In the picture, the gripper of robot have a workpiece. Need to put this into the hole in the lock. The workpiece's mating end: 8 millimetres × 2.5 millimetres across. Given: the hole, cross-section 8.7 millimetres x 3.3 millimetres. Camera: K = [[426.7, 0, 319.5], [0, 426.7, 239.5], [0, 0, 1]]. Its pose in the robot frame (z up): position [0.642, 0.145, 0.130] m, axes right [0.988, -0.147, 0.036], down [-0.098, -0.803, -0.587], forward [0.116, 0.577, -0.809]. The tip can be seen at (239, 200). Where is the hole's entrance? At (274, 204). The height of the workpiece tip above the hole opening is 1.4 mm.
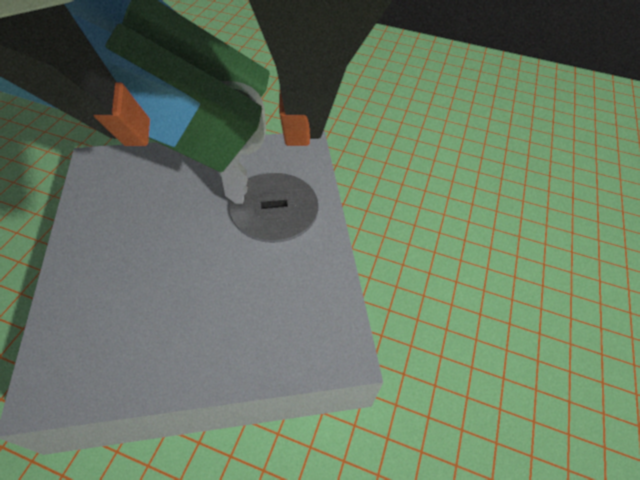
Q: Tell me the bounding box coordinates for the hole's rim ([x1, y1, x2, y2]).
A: [260, 199, 288, 209]
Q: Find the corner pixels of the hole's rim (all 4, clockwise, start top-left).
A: (260, 201), (287, 199), (288, 206), (261, 209)
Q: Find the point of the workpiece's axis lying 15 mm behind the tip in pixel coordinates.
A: (233, 163)
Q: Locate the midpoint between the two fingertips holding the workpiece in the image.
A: (246, 122)
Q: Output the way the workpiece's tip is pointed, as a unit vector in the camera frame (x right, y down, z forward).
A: [-0.02, 0.66, 0.75]
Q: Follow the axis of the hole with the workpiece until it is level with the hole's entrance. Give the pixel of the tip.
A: (240, 203)
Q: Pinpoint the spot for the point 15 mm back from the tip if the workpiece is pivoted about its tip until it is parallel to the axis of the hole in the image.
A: (233, 167)
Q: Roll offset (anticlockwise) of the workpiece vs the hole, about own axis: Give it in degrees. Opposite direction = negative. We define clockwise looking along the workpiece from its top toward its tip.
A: -12
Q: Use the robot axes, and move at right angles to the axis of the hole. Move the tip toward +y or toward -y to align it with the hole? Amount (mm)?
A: -y, 1.6 mm
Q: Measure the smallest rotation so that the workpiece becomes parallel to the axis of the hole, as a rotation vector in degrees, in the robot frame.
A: [6, 0, 0]
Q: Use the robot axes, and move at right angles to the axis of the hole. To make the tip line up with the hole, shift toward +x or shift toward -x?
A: +x
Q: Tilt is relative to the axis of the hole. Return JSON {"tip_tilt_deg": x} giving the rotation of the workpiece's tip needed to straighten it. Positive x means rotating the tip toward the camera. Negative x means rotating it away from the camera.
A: {"tip_tilt_deg": -6}
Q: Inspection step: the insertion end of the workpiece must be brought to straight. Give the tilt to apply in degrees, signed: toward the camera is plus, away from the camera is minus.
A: -6°
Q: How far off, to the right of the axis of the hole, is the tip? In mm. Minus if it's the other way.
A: -10.9
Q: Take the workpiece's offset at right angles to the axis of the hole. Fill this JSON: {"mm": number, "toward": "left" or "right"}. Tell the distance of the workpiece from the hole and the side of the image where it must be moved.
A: {"mm": 10.9, "toward": "right"}
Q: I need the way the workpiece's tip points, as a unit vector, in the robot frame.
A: [0.00, -0.10, -1.00]
